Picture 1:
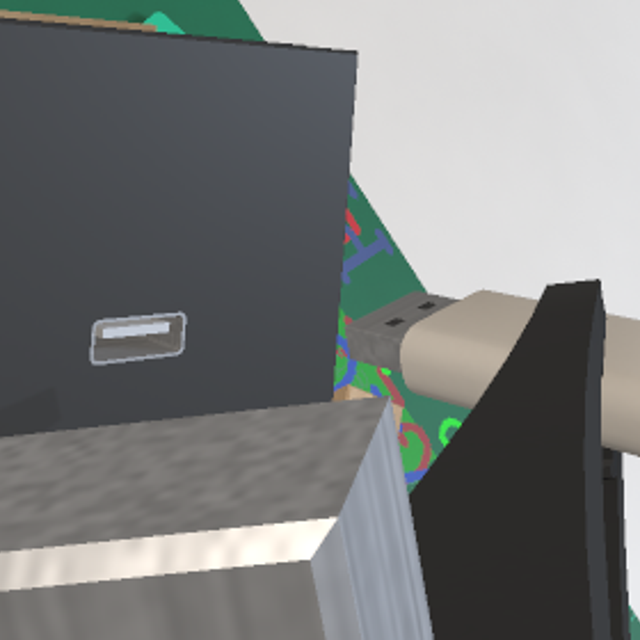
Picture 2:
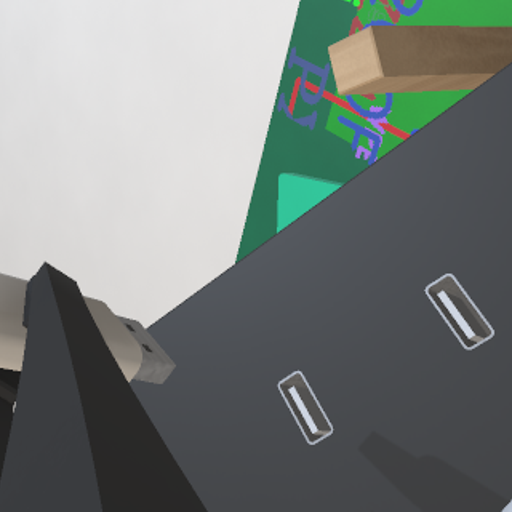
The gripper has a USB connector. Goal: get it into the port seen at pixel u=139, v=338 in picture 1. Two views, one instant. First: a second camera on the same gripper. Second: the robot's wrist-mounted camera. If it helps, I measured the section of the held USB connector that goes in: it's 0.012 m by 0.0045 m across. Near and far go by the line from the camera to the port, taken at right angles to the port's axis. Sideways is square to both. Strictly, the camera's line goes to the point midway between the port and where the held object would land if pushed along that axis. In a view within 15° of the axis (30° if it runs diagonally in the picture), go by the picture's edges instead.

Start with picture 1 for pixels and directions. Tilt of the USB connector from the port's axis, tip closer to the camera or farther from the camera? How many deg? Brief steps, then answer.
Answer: Tip at (383, 324)
30 mm back along its center line: (563, 366)
If it were straight, that would be at (555, 372)
The difference has a component of 6.0 px farther from the camera
At about 6.08 px/mm, that's 6.0 / 6.08 = 1.0 mm
Its tail end leans asin(1.0 / 30) = 2° that way, so its tip points closer to the camera
Final answer: 2° closer

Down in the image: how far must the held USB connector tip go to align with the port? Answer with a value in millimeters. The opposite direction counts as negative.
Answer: 11.1

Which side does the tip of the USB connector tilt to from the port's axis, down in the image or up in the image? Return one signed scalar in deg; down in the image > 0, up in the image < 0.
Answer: 2

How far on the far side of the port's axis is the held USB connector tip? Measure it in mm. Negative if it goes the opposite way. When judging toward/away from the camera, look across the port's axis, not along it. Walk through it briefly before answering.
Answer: Picture 1: tip at (383, 324), port at (139, 338)
Picture 2: tip at (150, 352), port at (304, 407)
Let g be the gap along the axis, d the offset away from picture 1's camera, and s the offset downward in picture 1
s ≈ -11.1 mm
In picture 1 it looks 25.9 mm out along the axis: 0.51 g + 0.86 d + 0.05 s = 25.9
In picture 2 it looks -5.8 mm across the axis (down is positive): -0.96 d - 0.26 s = -5.8
Solving: g = 36.6 mm, d = 9.0 mm
Final answer: 9.0

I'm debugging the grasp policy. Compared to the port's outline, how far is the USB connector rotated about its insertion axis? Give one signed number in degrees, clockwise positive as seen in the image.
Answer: -17°
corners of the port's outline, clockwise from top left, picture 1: (95, 323), (183, 315), (180, 351), (92, 362)
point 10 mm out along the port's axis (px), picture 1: (177, 352)
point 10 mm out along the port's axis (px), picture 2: (282, 404)
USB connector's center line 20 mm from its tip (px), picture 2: (78, 336)
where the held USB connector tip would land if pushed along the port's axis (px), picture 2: (247, 370)
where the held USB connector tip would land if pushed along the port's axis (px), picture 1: (224, 279)

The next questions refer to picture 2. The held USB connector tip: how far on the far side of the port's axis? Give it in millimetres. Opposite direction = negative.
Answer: 13.3

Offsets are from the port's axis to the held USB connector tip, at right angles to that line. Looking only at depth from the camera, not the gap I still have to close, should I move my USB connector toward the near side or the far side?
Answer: Toward the near side.
